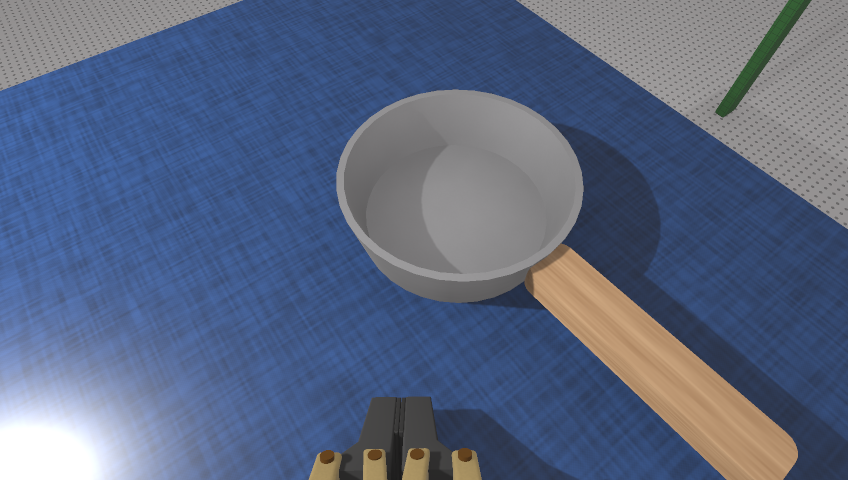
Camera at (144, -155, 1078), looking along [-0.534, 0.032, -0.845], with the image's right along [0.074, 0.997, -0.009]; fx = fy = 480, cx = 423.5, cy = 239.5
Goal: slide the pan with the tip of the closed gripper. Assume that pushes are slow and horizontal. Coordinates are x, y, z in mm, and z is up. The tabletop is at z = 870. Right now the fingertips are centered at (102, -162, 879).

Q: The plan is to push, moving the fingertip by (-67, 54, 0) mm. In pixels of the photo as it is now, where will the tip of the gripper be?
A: (508, 264)

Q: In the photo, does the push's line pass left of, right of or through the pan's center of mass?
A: Right of it

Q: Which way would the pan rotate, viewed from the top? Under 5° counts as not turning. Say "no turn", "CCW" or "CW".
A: CCW
